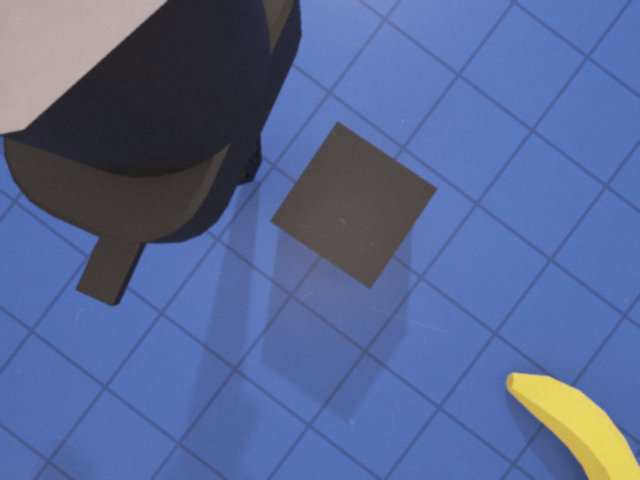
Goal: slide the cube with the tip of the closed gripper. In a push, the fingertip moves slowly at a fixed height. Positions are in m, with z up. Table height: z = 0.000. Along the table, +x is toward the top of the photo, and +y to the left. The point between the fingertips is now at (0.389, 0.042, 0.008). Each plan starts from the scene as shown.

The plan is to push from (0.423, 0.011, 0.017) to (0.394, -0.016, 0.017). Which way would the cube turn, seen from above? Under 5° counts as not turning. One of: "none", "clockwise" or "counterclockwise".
clockwise

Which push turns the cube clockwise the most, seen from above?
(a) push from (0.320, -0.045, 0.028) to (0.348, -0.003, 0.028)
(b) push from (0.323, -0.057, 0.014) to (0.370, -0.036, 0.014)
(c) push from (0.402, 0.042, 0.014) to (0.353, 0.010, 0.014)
(a)

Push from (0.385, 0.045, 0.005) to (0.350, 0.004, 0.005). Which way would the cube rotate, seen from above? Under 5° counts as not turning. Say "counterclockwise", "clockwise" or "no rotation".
counterclockwise
